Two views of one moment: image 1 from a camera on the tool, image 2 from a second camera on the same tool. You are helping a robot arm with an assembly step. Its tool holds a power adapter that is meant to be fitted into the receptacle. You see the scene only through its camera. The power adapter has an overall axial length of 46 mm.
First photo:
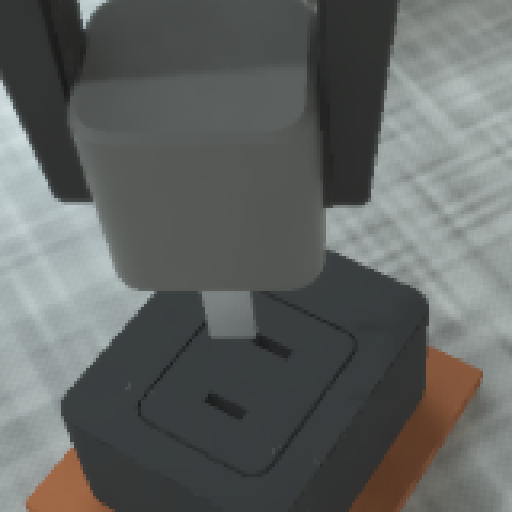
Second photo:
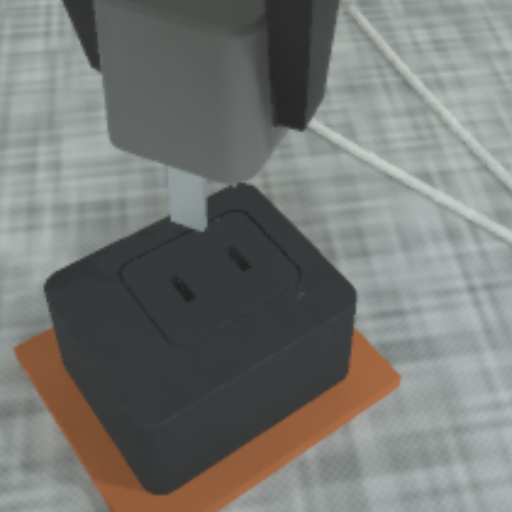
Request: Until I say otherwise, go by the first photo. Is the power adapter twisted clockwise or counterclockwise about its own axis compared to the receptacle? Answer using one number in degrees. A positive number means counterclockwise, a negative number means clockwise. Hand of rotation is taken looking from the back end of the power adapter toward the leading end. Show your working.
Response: Across its leading end, its midline runs from (215, 295) to (259, 295)
Matched to the receptacle, that would run from (219, 286) to (256, 305)
So it's rolled about 30° counterclockwise
Answer: 30
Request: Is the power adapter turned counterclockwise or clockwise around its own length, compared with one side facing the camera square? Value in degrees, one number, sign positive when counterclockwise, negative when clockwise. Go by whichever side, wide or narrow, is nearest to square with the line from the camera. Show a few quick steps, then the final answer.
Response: Across its leading end, its midline runs from (215, 295) to (259, 295)
Square to the camera, that would run from (215, 299) to (259, 292)
So it's rolled about 12° clockwise
Answer: -12
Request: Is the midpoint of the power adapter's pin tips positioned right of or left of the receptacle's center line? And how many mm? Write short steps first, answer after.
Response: Leading end at (237, 295), receptacle at (249, 375)
Gap along the axis ≈ 19.9 mm
Pushed straight in, it lands at (249, 375)
Its miss has a component of 0.6 px right
Scale that way ≈ 6.54 px/mm
Offset = 0.6 / 6.54 = 0.1 mm
Answer: 0.1 mm right
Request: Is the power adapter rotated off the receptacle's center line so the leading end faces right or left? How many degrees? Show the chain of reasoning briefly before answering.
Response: Leading end at (237, 295)
30 mm back along its center line: (212, 154)
If it were straight, that would be at (214, 145)
The difference has a component of 3.0 px left
At about 8.31 px/mm, that's 3.0 / 8.31 = 0.4 mm
Its back end leans asin(0.4 / 30) = 1° that way, so its leading end points right
Answer: 1° right
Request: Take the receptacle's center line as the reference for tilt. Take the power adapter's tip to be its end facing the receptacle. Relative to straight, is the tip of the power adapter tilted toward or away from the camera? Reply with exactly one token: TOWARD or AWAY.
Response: AWAY
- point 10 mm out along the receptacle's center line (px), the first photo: (243, 337)
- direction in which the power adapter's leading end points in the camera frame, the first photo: [0.02, 0.59, 0.81]
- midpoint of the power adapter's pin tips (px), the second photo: (205, 202)
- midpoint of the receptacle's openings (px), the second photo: (210, 273)
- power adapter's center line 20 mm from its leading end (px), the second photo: (203, 114)
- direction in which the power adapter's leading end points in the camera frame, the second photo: [-0.06, 0.76, 0.64]
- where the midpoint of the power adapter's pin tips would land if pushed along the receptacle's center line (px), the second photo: (209, 273)
